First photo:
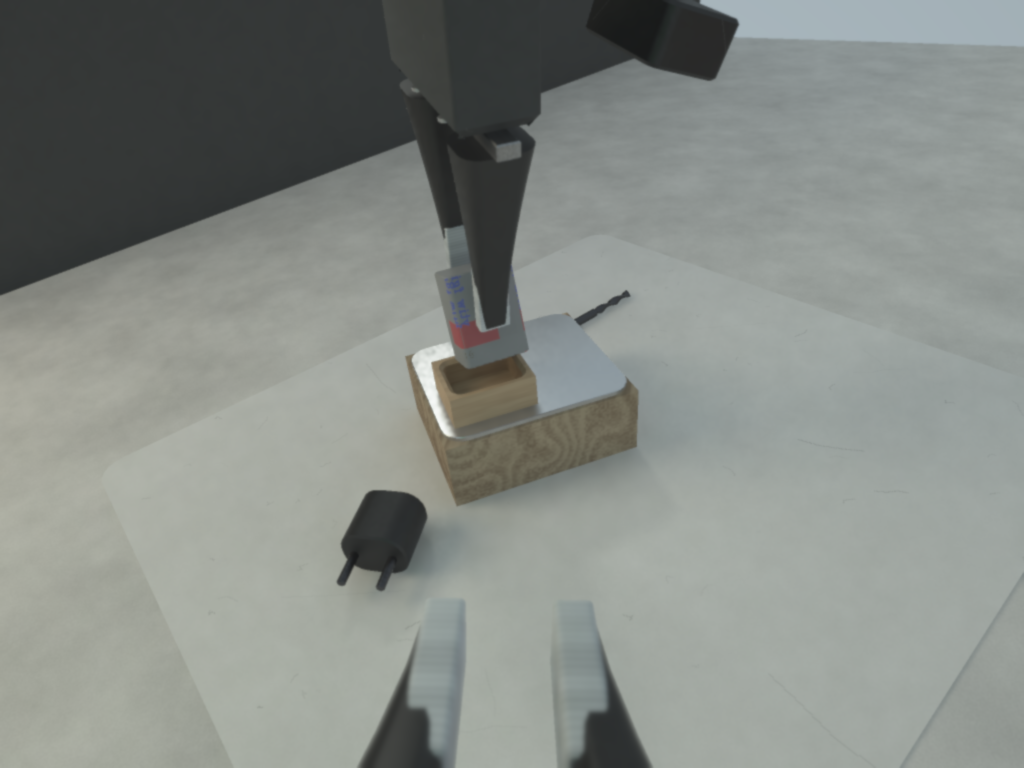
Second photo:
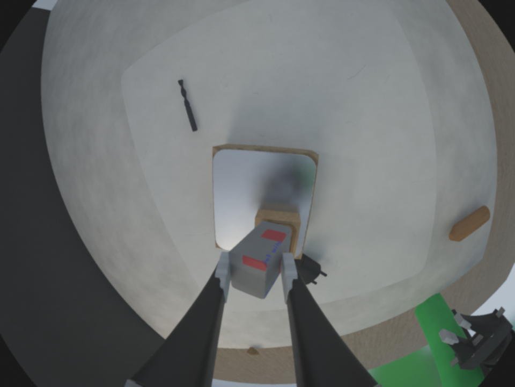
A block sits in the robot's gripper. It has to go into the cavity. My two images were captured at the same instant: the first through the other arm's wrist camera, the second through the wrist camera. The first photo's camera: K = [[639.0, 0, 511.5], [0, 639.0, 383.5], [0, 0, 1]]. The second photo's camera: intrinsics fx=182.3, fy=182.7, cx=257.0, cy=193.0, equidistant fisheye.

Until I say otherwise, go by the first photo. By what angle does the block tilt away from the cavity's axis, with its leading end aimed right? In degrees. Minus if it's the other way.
5
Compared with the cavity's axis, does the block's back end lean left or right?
Left
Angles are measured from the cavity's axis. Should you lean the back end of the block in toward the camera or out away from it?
toward
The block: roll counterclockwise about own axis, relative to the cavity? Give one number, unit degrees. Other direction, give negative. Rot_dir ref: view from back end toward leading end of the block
2
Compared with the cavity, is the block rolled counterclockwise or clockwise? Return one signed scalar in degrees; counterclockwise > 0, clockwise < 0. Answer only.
2
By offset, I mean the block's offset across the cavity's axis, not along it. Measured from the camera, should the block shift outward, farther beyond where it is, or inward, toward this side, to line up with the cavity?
Inward
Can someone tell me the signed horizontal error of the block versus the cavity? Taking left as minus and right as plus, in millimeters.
+6 mm
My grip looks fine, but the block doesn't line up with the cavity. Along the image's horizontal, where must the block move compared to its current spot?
To the left of it.
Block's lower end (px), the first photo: (491, 354)
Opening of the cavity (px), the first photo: (481, 368)
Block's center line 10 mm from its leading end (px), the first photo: (487, 336)
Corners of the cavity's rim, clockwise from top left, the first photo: (440, 364), (505, 346), (524, 373), (455, 393)
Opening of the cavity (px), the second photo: (275, 243)
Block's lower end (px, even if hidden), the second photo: (274, 241)
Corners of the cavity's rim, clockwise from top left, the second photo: (259, 223), (294, 226), (288, 261), (257, 257)
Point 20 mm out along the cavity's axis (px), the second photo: (273, 257)
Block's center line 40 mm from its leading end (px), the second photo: (251, 271)
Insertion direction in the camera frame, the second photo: [0.16, -0.32, 0.94]
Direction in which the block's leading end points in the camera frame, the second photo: [0.45, -0.28, 0.85]
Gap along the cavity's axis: 7 mm
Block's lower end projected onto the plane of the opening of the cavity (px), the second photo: (275, 237)
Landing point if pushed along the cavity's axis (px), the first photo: (493, 365)
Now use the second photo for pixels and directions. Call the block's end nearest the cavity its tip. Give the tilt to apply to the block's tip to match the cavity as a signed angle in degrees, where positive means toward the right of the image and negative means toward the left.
-18°
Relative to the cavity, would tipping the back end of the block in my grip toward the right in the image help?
Yes
